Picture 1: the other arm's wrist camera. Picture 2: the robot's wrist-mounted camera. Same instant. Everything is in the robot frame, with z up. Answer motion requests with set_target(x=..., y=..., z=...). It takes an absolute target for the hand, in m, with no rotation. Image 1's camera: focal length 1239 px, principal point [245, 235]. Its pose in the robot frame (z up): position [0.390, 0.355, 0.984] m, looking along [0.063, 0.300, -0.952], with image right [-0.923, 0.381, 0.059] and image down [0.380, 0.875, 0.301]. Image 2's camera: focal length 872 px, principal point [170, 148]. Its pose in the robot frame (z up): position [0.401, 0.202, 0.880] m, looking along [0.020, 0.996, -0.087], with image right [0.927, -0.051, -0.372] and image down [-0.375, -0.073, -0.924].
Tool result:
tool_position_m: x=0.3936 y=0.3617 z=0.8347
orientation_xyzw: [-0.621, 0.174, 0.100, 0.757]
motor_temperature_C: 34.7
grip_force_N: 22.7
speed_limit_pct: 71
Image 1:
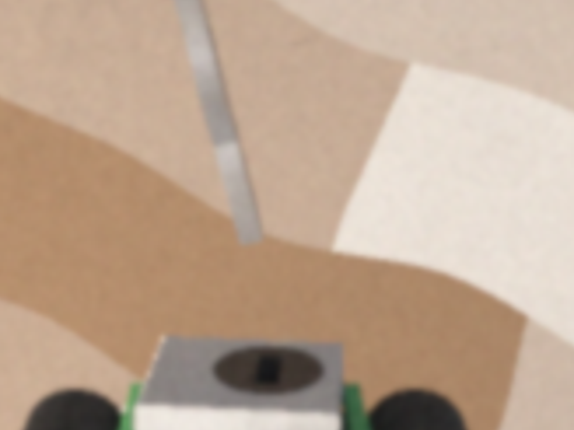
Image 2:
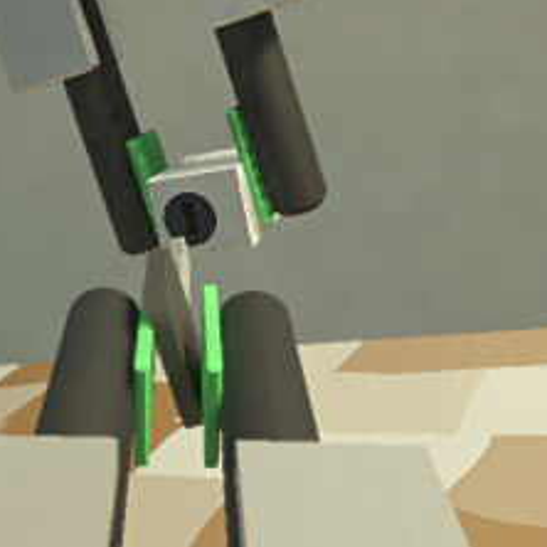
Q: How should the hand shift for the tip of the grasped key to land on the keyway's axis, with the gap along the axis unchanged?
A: set_target(x=0.3919, y=0.3625, z=0.8367)
